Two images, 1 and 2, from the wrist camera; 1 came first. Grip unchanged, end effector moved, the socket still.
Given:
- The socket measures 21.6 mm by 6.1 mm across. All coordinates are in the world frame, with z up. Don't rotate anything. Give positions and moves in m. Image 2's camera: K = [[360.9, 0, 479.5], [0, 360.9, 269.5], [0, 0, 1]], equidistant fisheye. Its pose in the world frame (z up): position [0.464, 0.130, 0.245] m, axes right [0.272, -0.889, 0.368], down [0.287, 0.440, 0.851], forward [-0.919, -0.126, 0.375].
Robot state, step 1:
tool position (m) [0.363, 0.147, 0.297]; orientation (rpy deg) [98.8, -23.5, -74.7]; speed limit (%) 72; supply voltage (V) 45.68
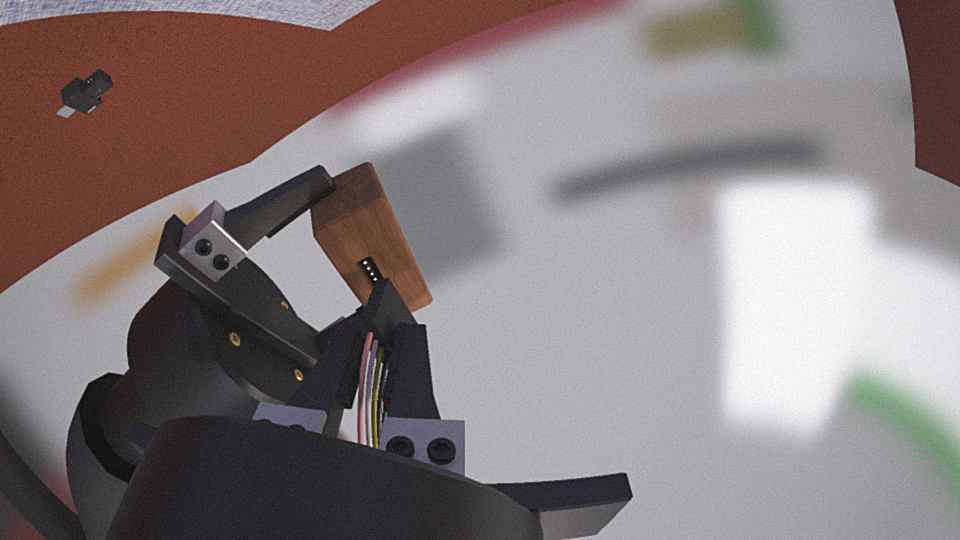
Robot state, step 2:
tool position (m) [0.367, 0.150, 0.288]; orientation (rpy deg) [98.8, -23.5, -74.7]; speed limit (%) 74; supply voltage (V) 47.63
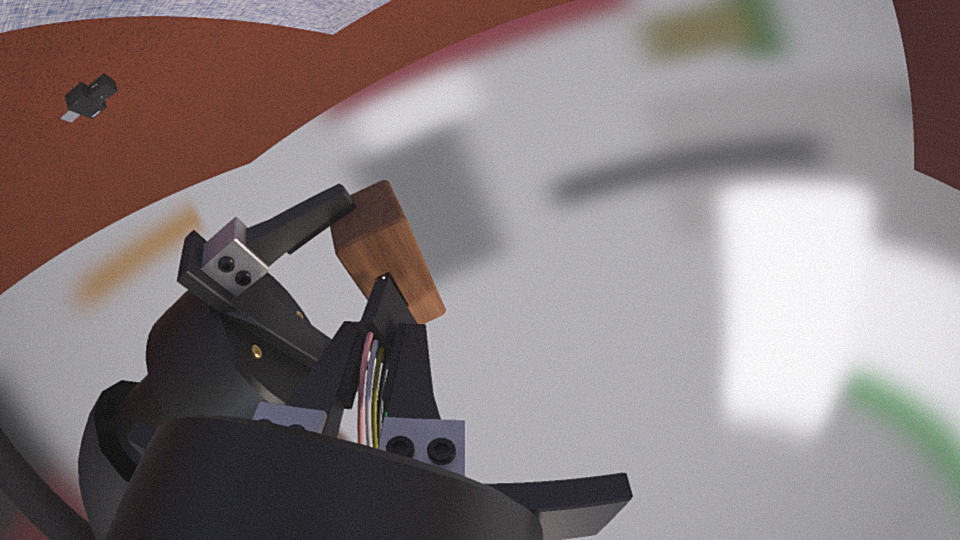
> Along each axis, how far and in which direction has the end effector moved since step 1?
[0.004, 0.003, -0.009]
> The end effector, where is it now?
[0.367, 0.150, 0.288]
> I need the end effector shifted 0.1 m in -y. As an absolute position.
[0.367, 0.050, 0.288]
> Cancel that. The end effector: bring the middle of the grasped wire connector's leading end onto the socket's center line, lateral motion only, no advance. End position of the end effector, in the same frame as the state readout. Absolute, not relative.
[0.365, 0.151, 0.291]
